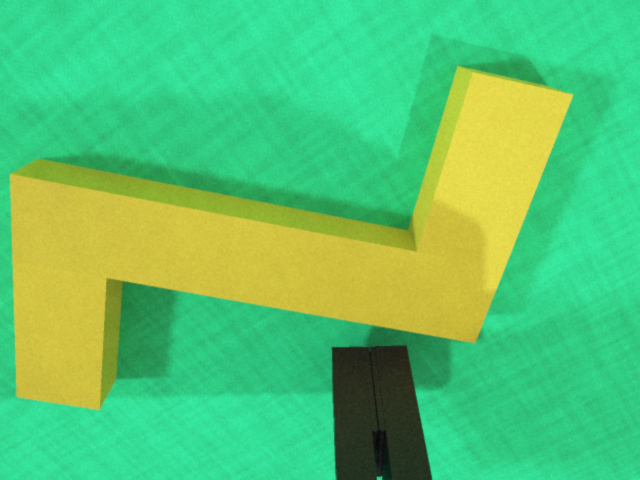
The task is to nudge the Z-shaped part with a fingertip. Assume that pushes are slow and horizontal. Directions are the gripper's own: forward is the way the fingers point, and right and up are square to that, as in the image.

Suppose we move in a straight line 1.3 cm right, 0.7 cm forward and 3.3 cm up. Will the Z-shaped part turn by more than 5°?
Yes.
